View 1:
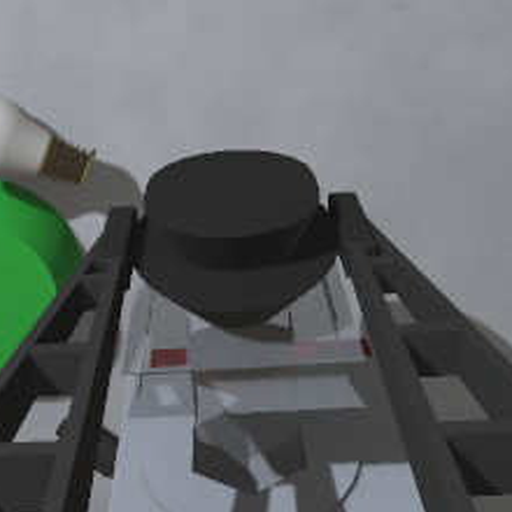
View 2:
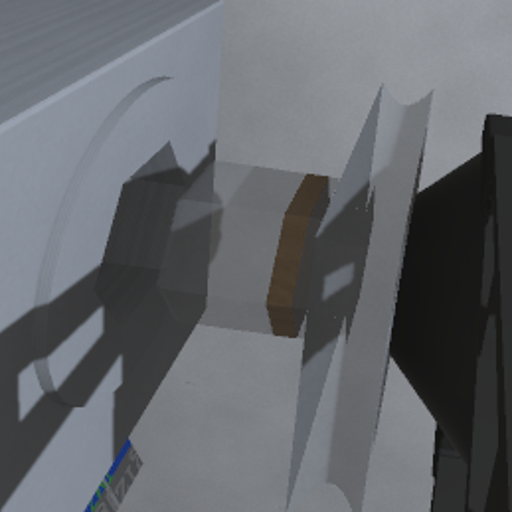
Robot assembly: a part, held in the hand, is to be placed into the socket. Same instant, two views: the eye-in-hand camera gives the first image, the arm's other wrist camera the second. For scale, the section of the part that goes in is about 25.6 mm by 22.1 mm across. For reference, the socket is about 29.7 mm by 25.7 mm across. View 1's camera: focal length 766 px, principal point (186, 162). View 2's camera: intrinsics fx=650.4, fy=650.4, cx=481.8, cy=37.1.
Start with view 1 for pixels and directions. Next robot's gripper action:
It's lined up and straight, so push it straight in.
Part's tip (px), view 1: (246, 419)
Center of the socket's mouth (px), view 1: (247, 445)
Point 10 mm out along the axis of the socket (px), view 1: (245, 411)
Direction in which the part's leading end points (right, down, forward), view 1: [0.08, 0.92, 0.37]
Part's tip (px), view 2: (192, 237)
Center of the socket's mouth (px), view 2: (146, 231)
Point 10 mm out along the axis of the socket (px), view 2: (207, 240)
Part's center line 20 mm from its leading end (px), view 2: (314, 255)
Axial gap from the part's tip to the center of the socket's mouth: 8 mm
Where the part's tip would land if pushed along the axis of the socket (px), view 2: (146, 231)
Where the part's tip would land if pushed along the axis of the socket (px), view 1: (247, 445)
